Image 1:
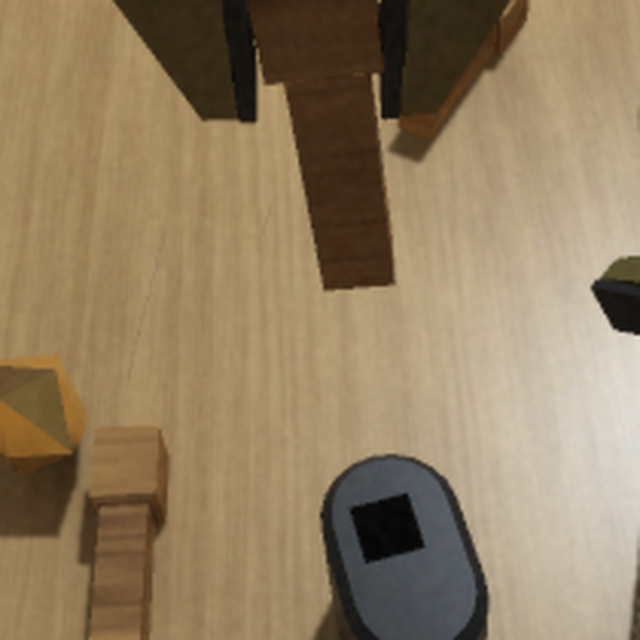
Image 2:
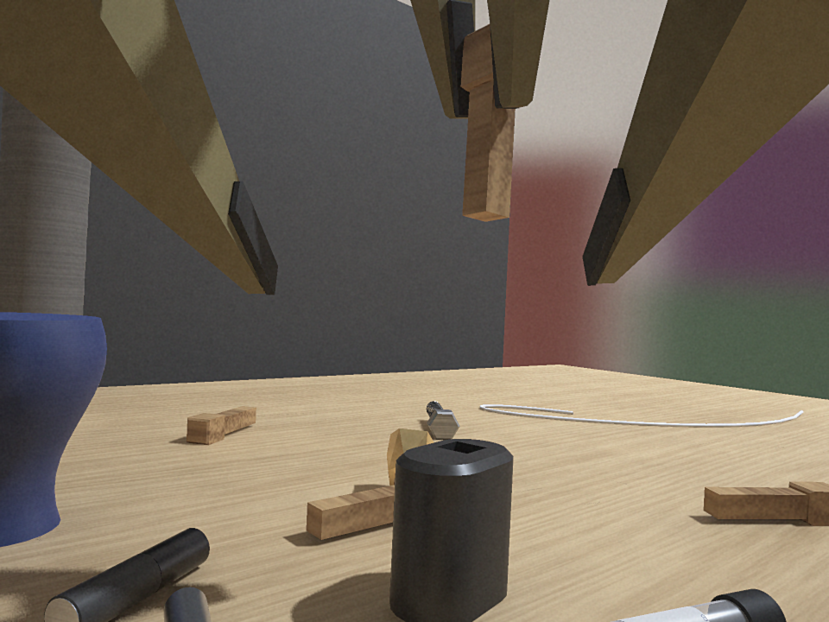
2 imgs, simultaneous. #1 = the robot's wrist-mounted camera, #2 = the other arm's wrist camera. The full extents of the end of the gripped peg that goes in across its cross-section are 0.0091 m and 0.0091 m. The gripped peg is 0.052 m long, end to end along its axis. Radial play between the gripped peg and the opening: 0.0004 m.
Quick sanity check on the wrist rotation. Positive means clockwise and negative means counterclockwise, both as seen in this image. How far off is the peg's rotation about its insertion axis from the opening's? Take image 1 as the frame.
13°

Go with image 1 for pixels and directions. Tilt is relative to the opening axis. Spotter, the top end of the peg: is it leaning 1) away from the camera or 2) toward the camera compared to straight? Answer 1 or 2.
1

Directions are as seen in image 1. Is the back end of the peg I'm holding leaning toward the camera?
No.

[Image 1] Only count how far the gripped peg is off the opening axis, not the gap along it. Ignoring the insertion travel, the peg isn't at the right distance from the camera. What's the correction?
Bring it closer to the camera.

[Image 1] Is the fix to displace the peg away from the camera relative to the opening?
No

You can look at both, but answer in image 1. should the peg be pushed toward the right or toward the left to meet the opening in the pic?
toward the right

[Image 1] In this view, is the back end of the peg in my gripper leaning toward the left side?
Yes
